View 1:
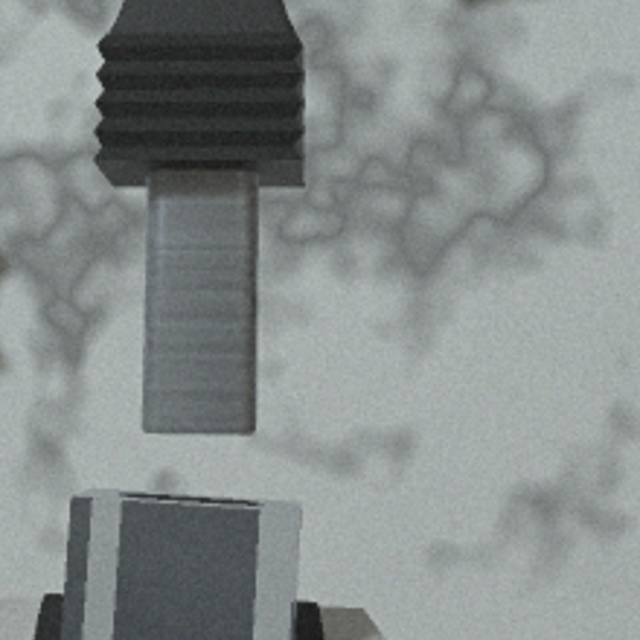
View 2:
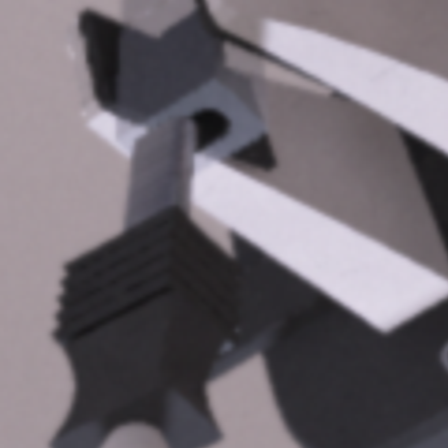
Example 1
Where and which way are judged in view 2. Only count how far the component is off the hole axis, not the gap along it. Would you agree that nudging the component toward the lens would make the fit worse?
Yes
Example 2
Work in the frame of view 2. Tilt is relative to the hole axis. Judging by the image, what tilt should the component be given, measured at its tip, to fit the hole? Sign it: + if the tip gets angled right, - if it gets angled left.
-4°
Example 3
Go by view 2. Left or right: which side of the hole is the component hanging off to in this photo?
left
